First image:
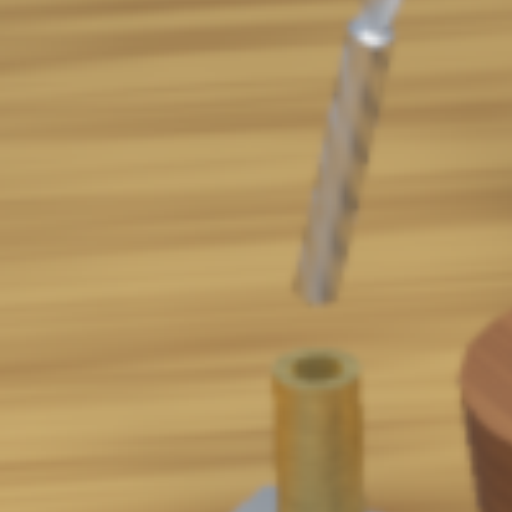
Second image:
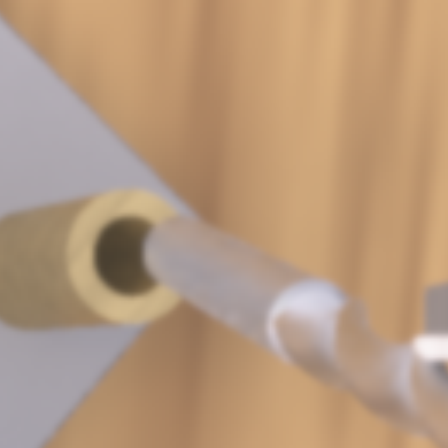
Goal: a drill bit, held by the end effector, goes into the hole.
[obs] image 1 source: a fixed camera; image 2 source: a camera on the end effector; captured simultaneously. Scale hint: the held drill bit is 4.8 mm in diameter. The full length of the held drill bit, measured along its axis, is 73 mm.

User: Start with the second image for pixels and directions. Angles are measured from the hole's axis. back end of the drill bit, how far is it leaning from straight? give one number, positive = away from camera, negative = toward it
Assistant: -10°
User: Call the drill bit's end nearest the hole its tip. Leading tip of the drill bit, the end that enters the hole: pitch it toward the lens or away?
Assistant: Toward the lens
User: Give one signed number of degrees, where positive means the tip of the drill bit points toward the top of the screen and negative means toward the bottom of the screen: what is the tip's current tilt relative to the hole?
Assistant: 9
